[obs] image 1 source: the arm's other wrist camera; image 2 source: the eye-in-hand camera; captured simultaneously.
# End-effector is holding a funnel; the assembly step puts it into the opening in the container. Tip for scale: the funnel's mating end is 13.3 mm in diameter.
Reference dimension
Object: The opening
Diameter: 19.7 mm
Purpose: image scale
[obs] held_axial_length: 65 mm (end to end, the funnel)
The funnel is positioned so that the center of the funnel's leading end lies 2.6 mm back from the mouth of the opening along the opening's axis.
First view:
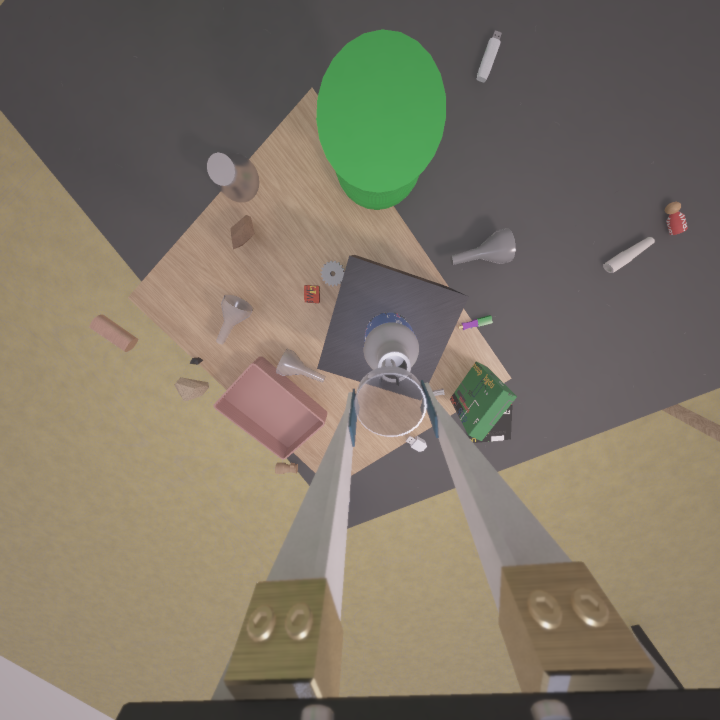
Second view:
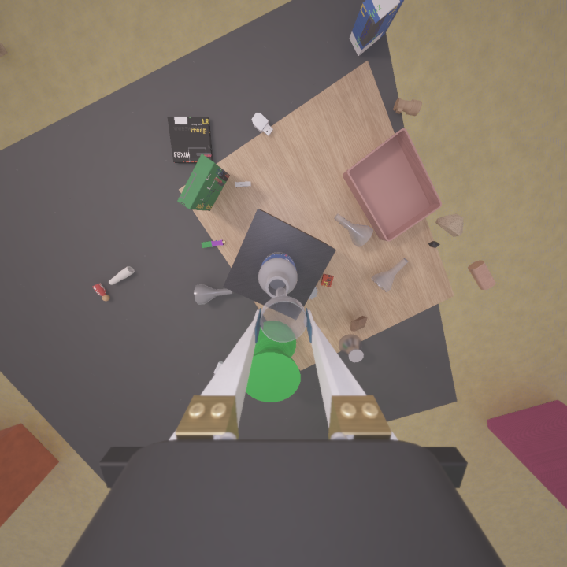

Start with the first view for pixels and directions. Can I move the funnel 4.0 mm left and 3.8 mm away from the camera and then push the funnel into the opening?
No. That move goes the wrong way. Tilt the funnel's back end 3° away from the camera, pivoting on its tip. Move the funnel 4.0 mm right and 3.8 mm away from the camera. Then slide it straight in.
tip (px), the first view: (388, 365)
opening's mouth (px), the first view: (394, 367)
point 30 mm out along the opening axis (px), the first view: (397, 385)
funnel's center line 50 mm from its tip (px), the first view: (389, 393)
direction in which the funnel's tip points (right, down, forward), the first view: [0.09, -0.32, 0.94]
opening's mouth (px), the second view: (277, 287)
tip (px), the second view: (281, 291)
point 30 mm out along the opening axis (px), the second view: (276, 297)
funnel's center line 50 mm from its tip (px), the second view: (282, 313)
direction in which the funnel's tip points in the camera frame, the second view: [-0.04, -0.35, 0.94]
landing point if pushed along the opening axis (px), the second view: (281, 290)
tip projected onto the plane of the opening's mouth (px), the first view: (388, 363)
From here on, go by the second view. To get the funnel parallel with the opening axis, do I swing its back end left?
yes
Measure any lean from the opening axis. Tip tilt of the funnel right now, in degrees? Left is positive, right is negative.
+2°
